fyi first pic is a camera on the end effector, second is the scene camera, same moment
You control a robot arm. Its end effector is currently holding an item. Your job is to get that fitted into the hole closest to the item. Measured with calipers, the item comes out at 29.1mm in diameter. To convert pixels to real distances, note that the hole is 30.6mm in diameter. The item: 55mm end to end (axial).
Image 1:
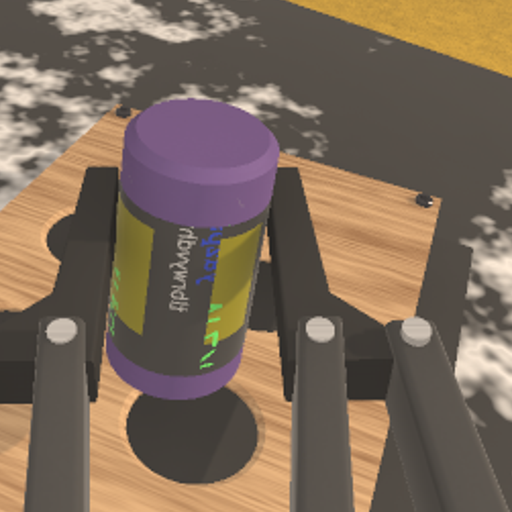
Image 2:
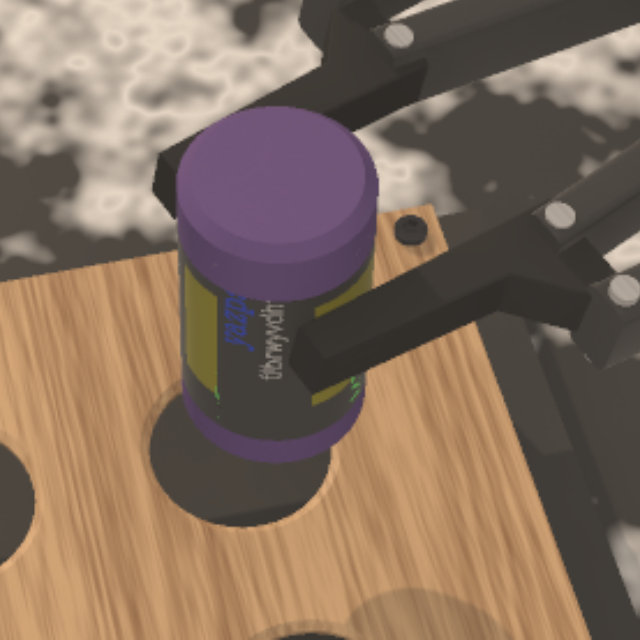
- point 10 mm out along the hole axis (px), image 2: (240, 412)
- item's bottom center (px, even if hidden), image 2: (273, 392)
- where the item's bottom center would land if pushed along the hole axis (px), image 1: (163, 427)
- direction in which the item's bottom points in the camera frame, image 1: [-0.13, 0.89, 0.45]
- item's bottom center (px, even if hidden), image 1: (173, 352)

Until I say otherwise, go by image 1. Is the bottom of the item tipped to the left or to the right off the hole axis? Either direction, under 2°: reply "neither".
neither
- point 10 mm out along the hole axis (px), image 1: (197, 391)
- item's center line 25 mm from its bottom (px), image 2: (275, 299)
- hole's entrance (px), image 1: (193, 423)
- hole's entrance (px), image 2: (240, 445)
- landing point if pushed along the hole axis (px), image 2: (271, 469)
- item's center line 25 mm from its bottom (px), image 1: (185, 260)

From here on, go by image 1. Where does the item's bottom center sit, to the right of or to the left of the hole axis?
left

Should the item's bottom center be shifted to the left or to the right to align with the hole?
right
